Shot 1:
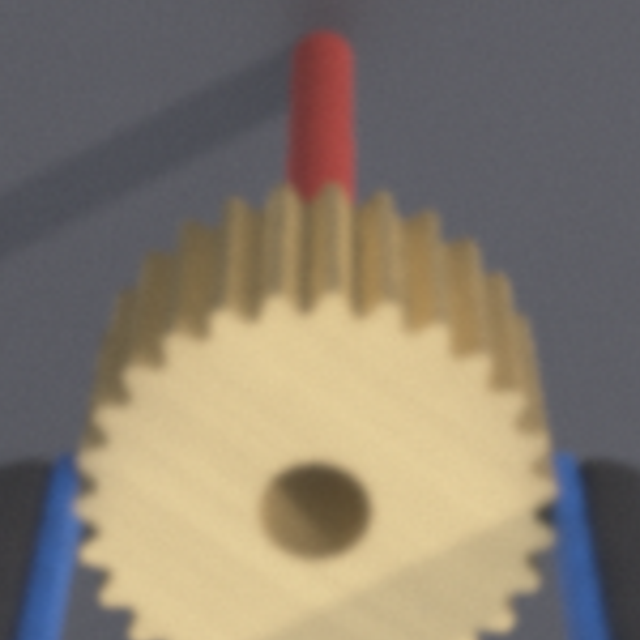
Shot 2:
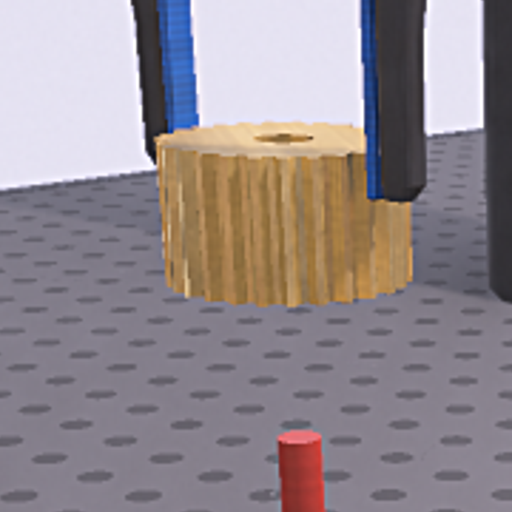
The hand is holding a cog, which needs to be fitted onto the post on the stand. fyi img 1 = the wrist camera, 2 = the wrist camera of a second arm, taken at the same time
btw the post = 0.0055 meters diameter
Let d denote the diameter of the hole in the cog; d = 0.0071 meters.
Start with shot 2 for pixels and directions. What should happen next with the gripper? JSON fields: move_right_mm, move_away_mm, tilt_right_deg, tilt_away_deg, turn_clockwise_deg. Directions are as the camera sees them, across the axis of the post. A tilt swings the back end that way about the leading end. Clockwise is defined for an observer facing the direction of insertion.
{"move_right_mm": -0.1, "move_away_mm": 0.1, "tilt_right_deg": 0, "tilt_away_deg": 0, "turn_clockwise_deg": 0}

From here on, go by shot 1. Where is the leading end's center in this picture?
[316, 384]

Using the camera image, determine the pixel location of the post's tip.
[317, 258]

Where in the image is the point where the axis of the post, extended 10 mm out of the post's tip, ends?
[316, 316]

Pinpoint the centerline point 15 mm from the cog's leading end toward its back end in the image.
[315, 495]

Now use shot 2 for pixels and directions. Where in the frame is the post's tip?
[299, 437]

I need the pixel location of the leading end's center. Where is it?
[290, 278]

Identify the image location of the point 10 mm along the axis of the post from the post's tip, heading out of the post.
[294, 360]

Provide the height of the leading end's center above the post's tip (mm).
20 mm

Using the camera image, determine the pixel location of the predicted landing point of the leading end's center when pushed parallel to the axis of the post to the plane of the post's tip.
[299, 437]

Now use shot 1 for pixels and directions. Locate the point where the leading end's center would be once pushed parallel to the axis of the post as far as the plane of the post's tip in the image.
[319, 258]

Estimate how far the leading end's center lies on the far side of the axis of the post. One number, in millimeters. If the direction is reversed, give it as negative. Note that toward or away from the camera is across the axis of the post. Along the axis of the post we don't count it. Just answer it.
0
